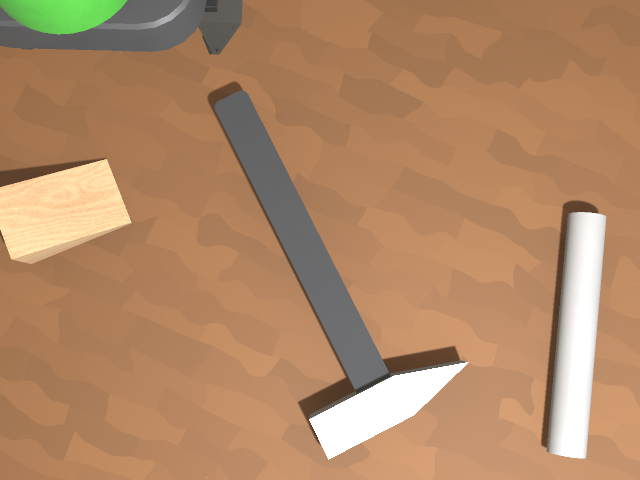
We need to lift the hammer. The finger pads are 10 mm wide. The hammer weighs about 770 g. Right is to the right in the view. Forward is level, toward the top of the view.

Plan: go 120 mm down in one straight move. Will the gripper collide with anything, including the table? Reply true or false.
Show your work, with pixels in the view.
Path of the gripper's tip: [121, 43] to [166, 107]
Height above the table: 167 mm to 47 mm
Nothing is in the way.
Answer: false
